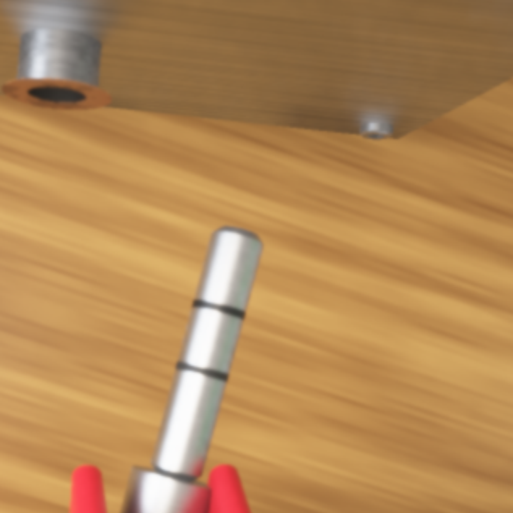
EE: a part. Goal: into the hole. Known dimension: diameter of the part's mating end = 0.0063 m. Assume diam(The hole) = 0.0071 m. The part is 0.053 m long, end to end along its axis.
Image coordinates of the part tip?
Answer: x=239, y=231

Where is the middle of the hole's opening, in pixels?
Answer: x=56, y=94

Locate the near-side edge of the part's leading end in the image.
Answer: x=242, y=228

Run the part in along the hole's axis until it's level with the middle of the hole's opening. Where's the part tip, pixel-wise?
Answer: x=252, y=107

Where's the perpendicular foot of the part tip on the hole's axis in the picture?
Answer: x=46, y=217

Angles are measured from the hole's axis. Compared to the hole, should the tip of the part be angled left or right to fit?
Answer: Left.

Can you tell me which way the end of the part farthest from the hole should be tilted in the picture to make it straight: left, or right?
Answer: Right
